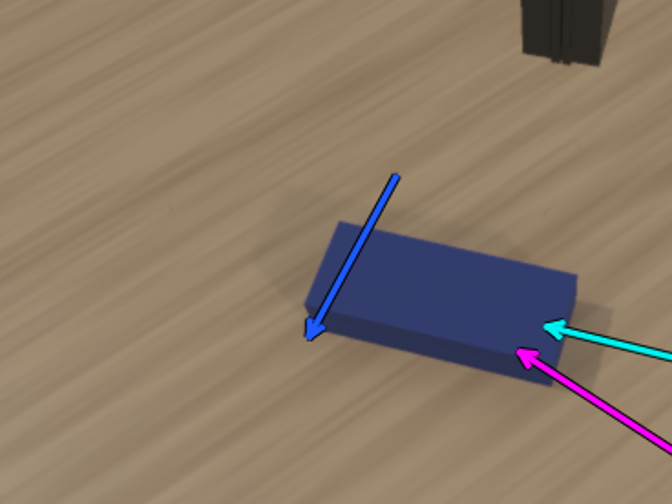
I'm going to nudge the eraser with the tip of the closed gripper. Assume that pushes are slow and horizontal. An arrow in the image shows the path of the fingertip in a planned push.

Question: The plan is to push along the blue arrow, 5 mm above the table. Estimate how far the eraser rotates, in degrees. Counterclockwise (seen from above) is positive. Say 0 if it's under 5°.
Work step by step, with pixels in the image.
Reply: The push goes from (395, 176) to (309, 336).
In the image, it goes mostly down.
The center of mass is at (443, 302).
The push's line passes left of the center of mass.
Pushing down, left of the center of mass, turns it counterclockwise.
Answer: 52
